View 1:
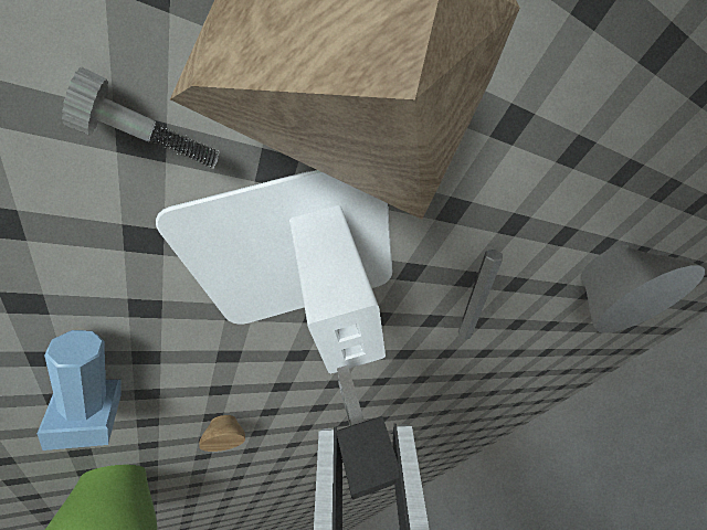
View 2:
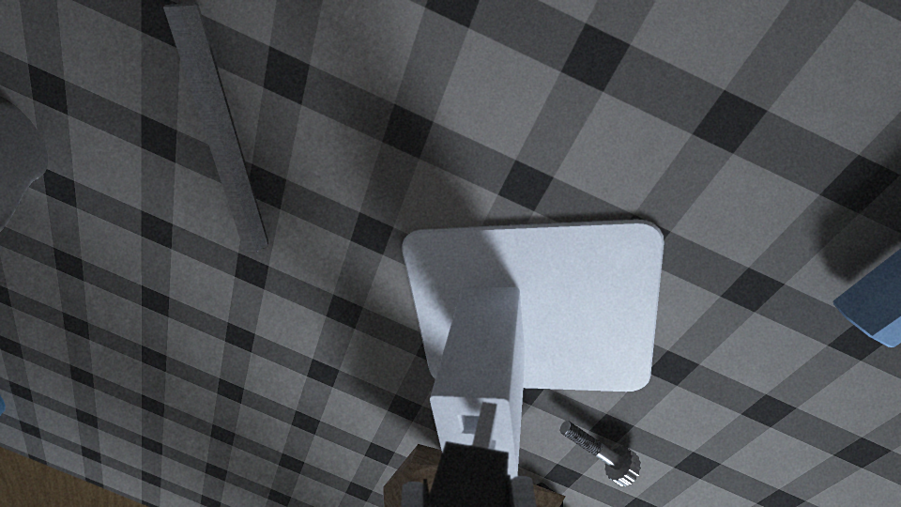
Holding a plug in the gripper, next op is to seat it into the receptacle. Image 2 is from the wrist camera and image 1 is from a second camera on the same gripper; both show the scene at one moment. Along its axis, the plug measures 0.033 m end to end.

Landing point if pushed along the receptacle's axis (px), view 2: (491, 413)
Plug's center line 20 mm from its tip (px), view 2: (474, 497)
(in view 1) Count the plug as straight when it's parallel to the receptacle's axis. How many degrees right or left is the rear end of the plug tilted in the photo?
2° right.
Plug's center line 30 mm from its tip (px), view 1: (371, 479)
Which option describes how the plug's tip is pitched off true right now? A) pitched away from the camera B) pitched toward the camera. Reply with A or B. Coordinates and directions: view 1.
B
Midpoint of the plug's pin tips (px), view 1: (343, 375)
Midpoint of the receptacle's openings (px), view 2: (475, 439)
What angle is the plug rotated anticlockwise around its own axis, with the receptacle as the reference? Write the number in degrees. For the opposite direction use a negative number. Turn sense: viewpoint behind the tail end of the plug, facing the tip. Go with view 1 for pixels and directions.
-6
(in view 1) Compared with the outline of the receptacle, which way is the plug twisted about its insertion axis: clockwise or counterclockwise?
It's twisted clockwise.
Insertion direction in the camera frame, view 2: [0.18, -0.51, 0.84]
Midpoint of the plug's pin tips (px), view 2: (489, 426)
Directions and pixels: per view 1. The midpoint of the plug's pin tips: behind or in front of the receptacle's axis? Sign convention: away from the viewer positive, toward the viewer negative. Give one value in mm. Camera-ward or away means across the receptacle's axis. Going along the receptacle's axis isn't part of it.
11
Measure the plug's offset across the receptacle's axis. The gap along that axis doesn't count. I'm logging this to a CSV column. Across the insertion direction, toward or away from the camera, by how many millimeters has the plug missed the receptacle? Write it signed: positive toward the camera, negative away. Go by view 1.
-11
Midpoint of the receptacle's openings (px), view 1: (351, 343)
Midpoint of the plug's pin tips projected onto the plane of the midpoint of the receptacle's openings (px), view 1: (340, 363)
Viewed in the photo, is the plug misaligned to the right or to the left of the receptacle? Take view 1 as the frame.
Left
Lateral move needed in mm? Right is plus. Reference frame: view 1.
5 mm
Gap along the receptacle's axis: 4 mm
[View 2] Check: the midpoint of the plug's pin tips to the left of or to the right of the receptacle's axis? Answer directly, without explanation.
Right
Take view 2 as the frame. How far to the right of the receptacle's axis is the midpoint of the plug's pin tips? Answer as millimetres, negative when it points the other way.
3
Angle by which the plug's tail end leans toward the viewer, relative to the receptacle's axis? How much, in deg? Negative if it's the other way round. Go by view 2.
6
